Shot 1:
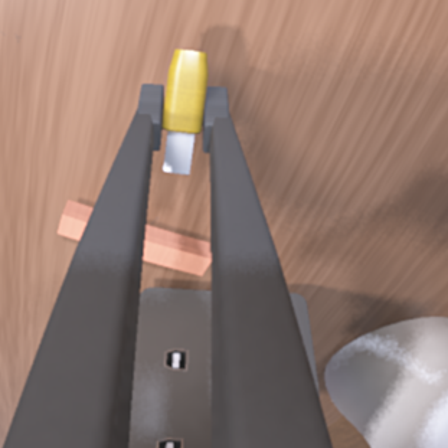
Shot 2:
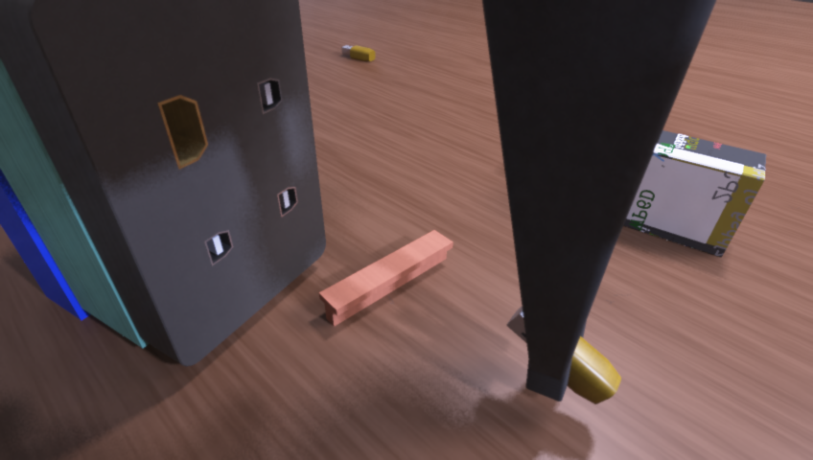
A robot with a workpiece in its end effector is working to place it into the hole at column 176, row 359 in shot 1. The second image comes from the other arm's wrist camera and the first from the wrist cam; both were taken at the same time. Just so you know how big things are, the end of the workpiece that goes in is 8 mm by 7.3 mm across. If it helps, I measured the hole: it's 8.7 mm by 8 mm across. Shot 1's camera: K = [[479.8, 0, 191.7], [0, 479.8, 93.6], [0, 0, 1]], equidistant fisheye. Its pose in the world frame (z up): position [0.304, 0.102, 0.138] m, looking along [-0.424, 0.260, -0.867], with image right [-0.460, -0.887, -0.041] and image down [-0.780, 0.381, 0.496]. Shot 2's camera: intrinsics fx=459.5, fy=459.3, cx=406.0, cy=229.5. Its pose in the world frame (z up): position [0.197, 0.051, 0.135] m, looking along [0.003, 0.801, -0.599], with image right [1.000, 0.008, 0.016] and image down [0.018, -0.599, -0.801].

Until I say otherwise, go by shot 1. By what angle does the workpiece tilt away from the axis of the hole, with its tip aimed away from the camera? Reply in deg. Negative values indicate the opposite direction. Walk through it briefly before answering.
If it were straight, the workpiece would be seen about 51° from end-on
It's seen about 75° from end-on
Its back end leans 75 - 51 = 24° away from the camera, so its tip points towards the camera
Final answer: -24
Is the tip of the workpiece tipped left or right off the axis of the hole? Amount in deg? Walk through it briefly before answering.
Tip at (176, 170)
30 mm back along its center line: (189, 65)
If it were straight, that would be at (179, 77)
The difference has a component of 8.9 px right
At about 3.77 px/mm, that's 8.9 / 3.77 = 2.4 mm
Its back end leans asin(2.4 / 30) = 5° that way, so its tip points left
Final answer: Left, 5°
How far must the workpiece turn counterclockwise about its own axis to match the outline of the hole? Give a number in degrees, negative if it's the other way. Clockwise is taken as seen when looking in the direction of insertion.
-2
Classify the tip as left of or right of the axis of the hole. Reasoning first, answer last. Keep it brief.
Tip at (176, 170), hole at (176, 359)
Gap along the axis ≈ 88.3 mm
Pushed straight in, it lands at (170, 333)
Its miss has a component of 6.4 px left
Scale that way ≈ 2.49 px/mm
Offset = 6.4 / 2.49 = 2.6 mm
Final answer: Left
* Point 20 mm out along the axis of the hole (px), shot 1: (177, 334)
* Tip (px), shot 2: (517, 312)
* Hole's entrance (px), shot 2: (288, 200)
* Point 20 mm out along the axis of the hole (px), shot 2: (331, 216)
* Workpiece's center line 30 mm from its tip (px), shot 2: (596, 380)
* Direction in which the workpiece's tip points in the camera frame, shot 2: [-0.74, -0.65, 0.16]
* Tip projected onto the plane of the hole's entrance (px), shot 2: (297, 223)
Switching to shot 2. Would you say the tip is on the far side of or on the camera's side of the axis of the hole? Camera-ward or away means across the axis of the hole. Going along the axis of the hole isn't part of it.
Far side
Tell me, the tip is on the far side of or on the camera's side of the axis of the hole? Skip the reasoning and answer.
Far side
